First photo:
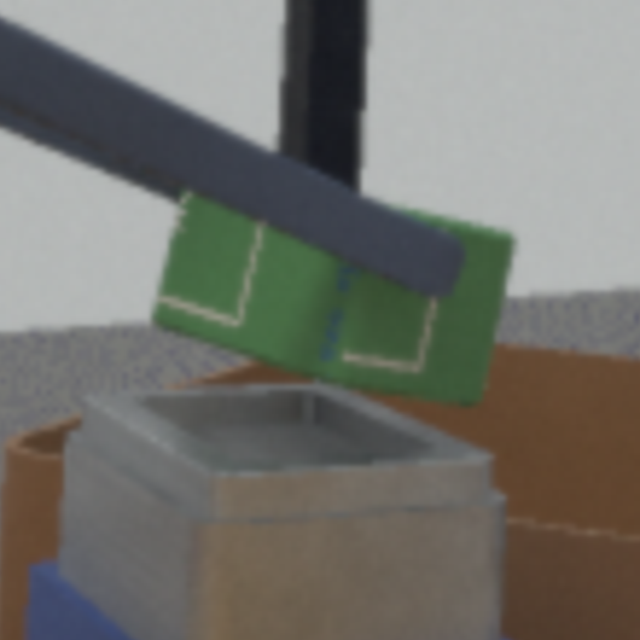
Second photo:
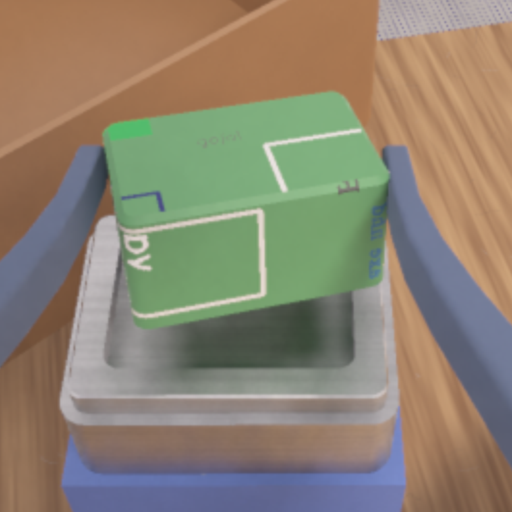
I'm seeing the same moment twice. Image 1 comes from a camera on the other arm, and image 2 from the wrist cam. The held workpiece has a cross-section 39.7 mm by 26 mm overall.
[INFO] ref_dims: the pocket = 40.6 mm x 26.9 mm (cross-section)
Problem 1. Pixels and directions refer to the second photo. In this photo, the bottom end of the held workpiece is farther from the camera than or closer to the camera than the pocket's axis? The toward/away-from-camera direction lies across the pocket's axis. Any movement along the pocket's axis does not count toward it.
Farther
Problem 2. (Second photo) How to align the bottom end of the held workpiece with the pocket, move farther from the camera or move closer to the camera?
Closer
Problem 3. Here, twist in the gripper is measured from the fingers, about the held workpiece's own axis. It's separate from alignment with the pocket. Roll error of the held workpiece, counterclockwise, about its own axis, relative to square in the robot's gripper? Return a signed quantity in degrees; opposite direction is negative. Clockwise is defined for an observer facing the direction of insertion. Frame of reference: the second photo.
15
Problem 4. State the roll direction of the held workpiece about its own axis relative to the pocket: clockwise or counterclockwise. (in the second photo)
Counterclockwise
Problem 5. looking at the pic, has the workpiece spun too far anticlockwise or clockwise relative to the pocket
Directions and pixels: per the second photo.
anticlockwise
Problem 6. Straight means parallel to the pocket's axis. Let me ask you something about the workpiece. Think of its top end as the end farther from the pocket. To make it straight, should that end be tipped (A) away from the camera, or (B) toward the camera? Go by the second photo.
B
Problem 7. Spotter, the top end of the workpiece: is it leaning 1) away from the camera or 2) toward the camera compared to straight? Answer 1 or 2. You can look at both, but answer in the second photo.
1
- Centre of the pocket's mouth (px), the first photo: (278, 422)
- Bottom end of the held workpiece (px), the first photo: (311, 365)
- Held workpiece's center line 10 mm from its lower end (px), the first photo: (329, 287)
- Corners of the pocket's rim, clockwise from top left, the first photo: (126, 397), (311, 389), (444, 450), (239, 463)
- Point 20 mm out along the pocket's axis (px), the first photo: (286, 265)
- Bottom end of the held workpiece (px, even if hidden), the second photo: (246, 257)
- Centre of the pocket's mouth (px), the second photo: (232, 298)
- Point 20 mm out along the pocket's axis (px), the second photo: (225, 224)
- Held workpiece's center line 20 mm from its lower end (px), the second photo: (241, 159)
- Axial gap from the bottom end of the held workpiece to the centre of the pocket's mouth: 7.6 mm
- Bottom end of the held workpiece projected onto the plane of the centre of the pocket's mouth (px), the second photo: (248, 284)
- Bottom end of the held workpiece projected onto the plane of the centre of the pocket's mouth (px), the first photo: (308, 425)
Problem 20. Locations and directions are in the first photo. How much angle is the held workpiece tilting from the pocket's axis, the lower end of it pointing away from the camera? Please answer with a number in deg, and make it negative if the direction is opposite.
-5
